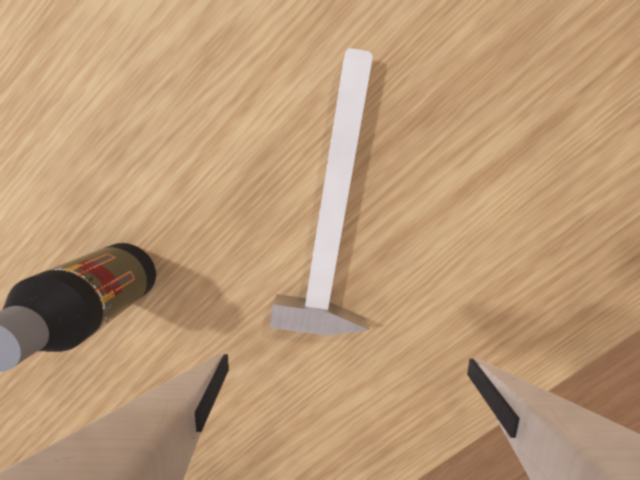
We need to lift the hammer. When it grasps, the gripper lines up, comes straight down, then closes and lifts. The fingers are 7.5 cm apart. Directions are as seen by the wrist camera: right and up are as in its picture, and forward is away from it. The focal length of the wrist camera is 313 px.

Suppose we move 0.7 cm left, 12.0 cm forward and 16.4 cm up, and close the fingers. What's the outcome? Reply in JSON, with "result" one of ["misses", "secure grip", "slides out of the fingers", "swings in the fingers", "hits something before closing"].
{"result": "swings in the fingers"}
